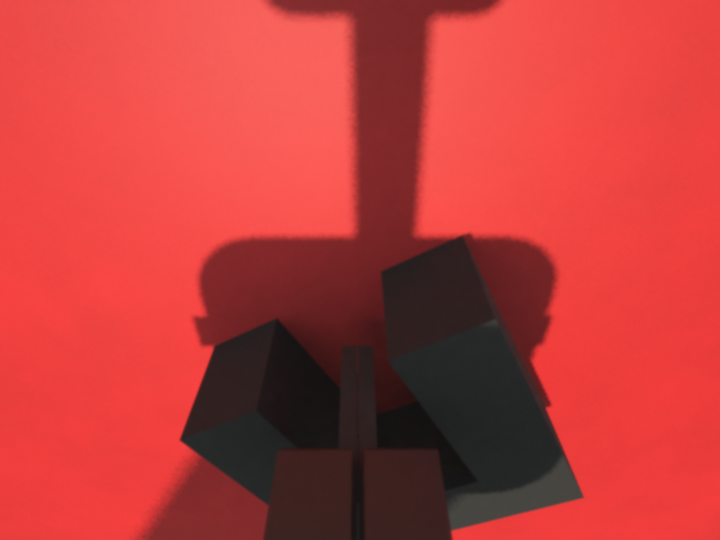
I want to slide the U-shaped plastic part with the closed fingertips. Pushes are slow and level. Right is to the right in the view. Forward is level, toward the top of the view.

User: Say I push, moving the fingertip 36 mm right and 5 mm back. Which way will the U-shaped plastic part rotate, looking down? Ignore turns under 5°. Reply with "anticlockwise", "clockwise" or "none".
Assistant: clockwise

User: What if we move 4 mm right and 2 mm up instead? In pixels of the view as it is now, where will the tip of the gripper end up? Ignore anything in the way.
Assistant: (372, 378)

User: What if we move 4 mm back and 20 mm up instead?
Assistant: (357, 451)

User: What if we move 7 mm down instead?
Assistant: (357, 351)

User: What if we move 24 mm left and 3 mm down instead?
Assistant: (266, 365)

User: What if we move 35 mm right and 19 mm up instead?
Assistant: (515, 438)
